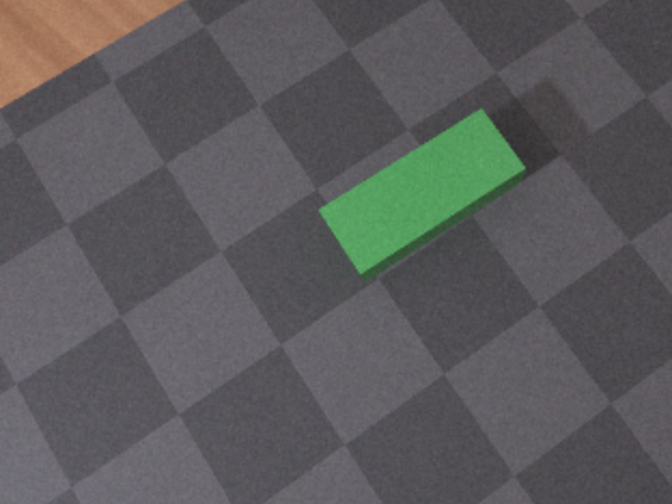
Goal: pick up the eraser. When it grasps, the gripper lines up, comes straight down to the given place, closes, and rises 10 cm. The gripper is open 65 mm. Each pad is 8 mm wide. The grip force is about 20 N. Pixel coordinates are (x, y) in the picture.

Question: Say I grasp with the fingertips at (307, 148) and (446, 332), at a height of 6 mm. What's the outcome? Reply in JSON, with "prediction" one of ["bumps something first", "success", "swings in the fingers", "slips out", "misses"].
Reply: {"prediction": "success"}
